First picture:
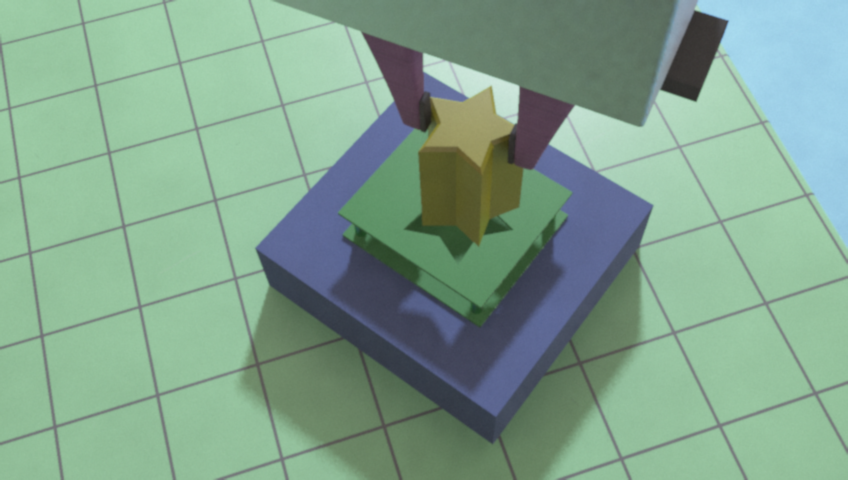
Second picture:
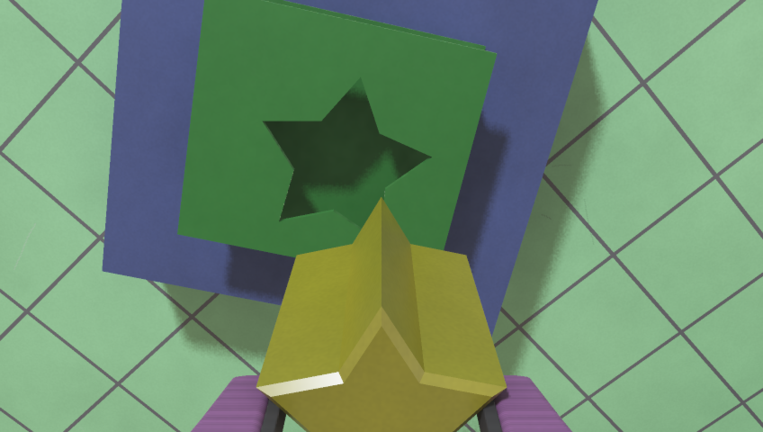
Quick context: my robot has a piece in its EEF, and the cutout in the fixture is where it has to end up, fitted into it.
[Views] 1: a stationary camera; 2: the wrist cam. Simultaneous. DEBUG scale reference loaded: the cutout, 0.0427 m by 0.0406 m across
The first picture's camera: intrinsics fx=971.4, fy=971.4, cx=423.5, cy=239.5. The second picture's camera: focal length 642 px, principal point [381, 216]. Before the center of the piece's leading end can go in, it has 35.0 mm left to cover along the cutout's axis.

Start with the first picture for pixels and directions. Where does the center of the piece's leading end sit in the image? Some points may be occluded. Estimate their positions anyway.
[467, 204]
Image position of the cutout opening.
[458, 214]
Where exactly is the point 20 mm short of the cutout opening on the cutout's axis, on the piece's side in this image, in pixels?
[458, 186]
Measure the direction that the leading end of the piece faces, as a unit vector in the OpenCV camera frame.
[0.03, 0.48, 0.87]
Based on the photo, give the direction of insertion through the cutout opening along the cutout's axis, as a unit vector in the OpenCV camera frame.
[0.03, 0.48, 0.87]
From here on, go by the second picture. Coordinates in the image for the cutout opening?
[342, 165]
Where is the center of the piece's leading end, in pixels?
[381, 277]
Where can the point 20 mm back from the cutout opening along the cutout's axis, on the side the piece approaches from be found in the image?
[337, 190]
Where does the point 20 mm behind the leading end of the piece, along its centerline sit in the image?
[381, 326]
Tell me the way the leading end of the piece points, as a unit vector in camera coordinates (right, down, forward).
[0.00, -0.35, 0.94]
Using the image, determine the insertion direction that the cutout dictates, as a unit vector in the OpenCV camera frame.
[0.00, -0.35, 0.94]
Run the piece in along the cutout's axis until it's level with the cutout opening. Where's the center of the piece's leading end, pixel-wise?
[381, 218]
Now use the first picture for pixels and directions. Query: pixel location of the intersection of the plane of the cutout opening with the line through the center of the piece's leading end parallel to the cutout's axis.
[466, 252]
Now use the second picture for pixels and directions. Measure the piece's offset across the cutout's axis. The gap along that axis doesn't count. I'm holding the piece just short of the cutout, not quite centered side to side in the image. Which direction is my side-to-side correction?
Leftward.
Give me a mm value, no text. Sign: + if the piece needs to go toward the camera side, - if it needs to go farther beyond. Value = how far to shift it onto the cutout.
13.0
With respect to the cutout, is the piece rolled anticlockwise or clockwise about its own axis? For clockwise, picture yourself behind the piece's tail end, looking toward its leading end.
anticlockwise
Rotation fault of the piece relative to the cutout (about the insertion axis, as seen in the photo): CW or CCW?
CCW
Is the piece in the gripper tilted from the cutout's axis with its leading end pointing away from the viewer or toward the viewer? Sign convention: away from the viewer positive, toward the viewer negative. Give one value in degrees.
0.0
